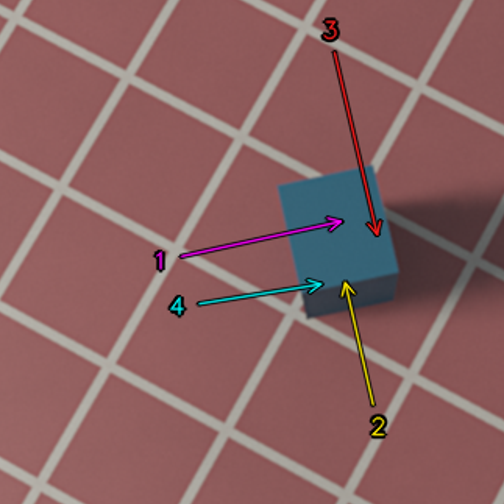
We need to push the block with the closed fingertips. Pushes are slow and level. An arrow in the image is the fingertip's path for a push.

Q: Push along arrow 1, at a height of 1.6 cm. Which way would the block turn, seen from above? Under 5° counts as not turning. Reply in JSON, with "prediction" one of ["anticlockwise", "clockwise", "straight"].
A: {"prediction": "clockwise"}
